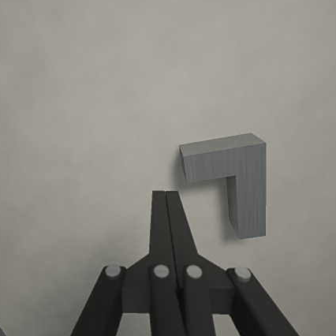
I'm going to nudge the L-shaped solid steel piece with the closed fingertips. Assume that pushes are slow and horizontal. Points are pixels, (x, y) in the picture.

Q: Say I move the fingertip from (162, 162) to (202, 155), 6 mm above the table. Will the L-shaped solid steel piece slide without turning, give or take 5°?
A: No.
